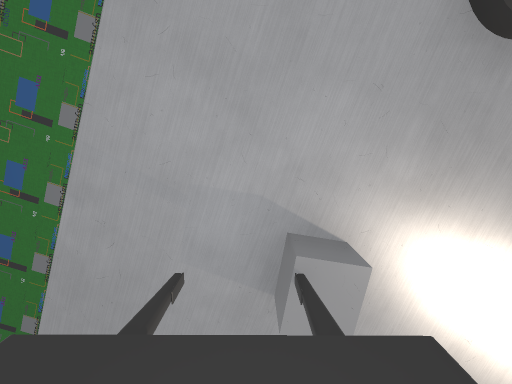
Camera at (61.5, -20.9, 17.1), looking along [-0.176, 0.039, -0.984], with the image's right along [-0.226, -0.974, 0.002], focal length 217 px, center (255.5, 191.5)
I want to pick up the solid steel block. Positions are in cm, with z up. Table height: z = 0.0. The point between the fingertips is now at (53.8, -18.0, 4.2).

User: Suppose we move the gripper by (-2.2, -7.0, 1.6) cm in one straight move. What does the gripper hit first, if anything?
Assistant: Nothing
